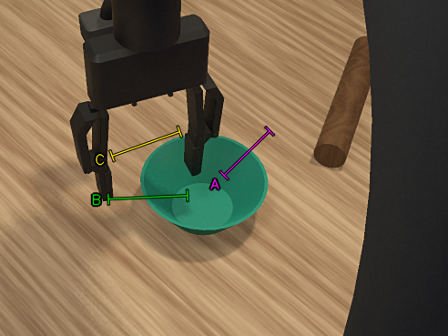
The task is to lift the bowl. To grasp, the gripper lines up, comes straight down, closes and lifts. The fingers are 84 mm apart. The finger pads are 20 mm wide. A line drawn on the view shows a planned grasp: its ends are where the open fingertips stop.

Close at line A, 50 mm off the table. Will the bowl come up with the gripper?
No
